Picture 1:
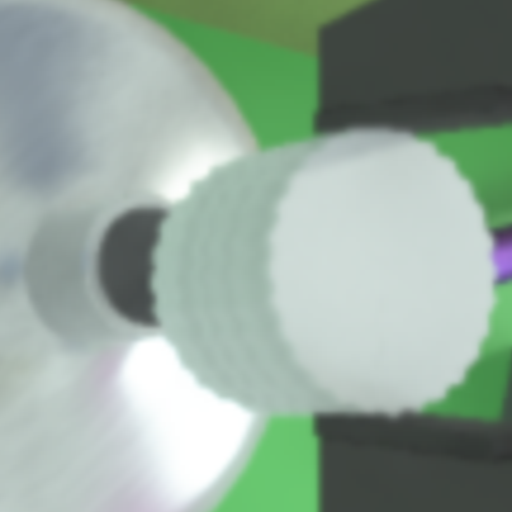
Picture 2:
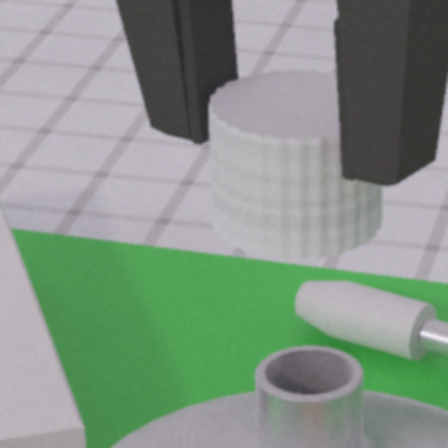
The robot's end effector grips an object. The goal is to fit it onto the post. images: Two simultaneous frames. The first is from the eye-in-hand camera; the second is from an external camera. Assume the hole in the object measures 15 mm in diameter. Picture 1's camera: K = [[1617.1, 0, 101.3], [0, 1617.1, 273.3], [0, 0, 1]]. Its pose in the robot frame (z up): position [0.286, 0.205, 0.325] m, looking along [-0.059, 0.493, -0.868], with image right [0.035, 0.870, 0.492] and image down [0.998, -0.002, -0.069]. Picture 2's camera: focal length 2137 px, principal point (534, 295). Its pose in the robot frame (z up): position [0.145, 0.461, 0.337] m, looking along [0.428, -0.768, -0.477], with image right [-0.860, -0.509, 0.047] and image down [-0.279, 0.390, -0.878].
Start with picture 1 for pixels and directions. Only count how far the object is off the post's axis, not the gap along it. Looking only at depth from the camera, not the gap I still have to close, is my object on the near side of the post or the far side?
It's on the near side.
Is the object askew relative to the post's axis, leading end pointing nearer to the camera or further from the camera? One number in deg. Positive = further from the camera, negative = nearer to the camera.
0.0
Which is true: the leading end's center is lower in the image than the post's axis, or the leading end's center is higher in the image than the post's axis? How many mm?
Lower, 2.6 mm
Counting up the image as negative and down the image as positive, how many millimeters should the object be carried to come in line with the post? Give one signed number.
-2.6 mm
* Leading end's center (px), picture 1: (262, 284)
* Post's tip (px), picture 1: (150, 266)
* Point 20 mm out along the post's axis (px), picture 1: (283, 247)
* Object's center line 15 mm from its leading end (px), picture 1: (386, 270)
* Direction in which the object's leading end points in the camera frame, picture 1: [-0.49, 0.07, 0.87]
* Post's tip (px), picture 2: (309, 371)
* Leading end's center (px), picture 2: (297, 220)
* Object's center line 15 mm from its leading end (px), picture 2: (296, 104)
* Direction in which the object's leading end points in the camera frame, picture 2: [-0.05, 0.88, 0.48]
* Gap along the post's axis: 19.1 mm
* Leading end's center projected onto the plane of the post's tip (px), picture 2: (298, 359)
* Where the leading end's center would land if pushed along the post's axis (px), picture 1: (136, 297)
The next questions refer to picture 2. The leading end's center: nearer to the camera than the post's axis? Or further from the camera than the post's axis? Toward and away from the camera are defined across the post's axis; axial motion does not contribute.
Further
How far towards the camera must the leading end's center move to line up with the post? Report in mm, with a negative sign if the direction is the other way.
2.9
